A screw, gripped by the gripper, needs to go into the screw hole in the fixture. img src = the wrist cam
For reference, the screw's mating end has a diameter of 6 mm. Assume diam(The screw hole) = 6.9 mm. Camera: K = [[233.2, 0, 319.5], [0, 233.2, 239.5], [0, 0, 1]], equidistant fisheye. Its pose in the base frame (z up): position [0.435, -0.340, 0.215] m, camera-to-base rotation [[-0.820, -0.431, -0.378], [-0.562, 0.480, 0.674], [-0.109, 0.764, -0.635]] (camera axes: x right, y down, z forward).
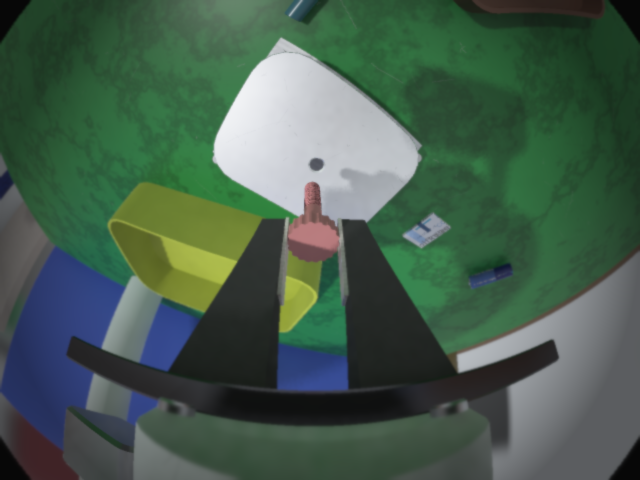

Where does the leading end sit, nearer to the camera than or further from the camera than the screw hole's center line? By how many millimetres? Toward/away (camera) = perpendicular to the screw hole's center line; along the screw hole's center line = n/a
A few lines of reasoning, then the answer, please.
Leading end at x=312, y=188, screw hole at x=316, y=165
Gap along the axis ≈ 24.7 mm
Pushed straight in, it lands at x=313, y=164
Its miss has a component of 0.9 px nearer to the camera
Scale that way ≈ 1.9 px/mm
Offset = 0.9 / 1.9 = 0.5 mm
Answer: 0.5 mm nearer
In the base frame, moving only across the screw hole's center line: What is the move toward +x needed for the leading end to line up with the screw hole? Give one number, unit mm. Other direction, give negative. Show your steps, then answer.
Move to the right ≈ 1.6 mm, along [-0.84, -0.54, -0.12]
Move further from the camera ≈ 0.5 mm, along [-0.55, 0.82, 0.17]
x: 1.6 × -0.84 + 0.5 × -0.55 = -1.6 mm
Answer: -1.6
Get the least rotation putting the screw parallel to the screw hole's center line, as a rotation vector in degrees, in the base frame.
[-2, 0, 0]
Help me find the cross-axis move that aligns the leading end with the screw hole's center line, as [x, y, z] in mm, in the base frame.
[-1.6, -0.5, -0.1]
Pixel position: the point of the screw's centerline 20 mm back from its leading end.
x=312, y=216
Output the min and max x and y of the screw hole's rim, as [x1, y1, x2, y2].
[309, 158, 323, 171]
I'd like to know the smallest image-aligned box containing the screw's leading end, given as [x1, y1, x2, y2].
[304, 181, 319, 194]
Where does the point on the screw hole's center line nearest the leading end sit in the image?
x=316, y=189
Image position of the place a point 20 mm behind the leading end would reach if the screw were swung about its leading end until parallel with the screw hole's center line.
x=311, y=217
